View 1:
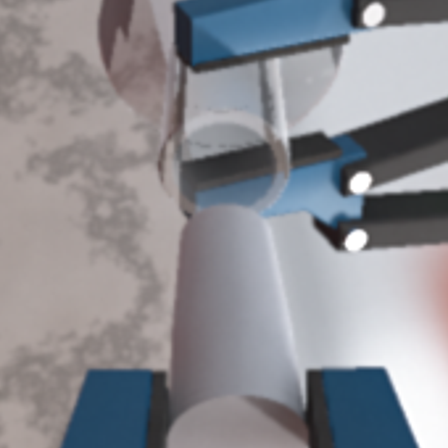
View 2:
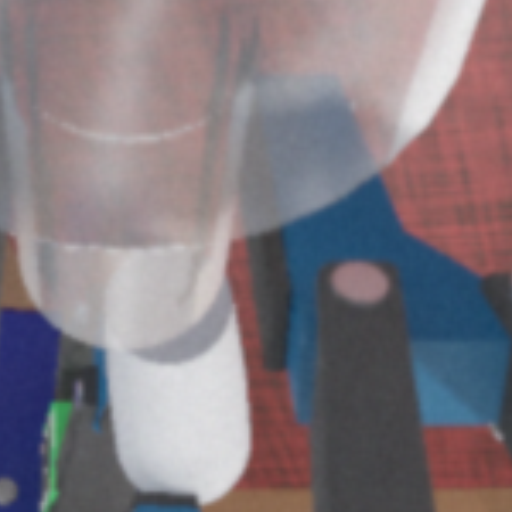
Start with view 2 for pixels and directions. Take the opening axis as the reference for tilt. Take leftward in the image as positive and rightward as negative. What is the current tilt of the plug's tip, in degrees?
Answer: 5°

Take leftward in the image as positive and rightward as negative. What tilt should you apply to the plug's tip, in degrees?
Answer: -5°

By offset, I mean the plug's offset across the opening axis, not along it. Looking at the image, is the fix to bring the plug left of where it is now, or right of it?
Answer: The fix is to bring it left.
